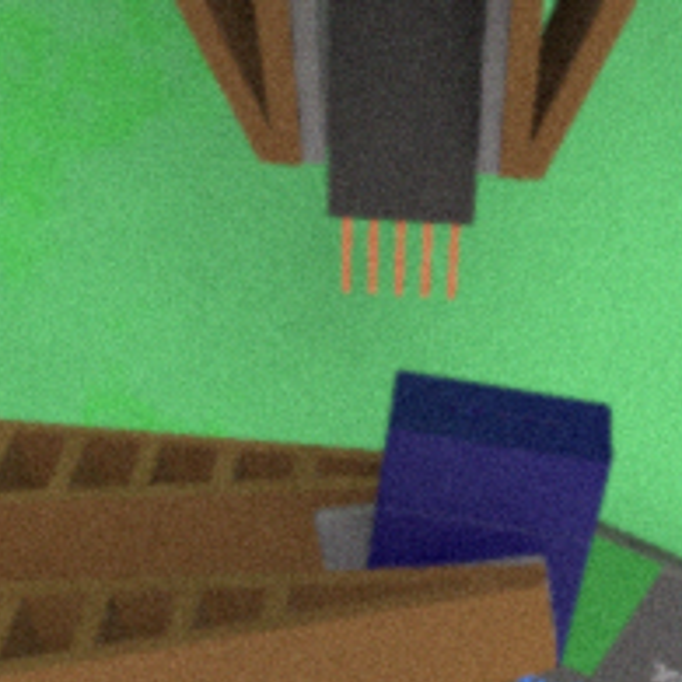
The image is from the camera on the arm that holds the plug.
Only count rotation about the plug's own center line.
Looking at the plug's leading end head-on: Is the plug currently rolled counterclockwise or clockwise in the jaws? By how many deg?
0°
